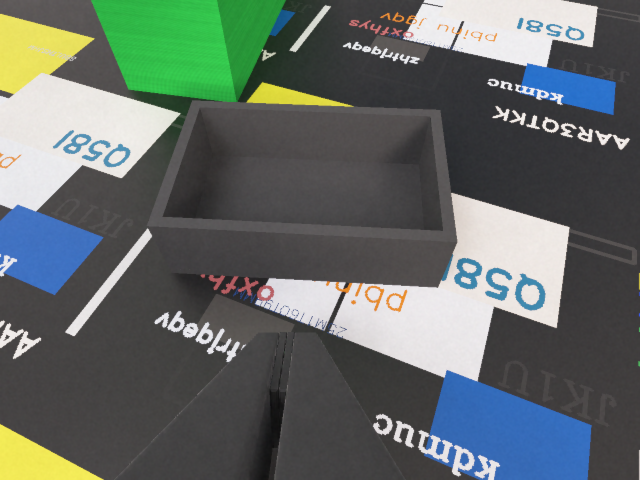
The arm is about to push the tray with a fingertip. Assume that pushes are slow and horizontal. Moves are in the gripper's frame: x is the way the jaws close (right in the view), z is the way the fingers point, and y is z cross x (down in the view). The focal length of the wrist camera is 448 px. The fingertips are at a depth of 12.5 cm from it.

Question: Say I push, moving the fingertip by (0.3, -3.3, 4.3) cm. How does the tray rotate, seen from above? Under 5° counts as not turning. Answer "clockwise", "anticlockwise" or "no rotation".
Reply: no rotation

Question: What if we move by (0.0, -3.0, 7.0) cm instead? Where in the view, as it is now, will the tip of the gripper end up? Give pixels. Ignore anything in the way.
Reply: (299, 198)
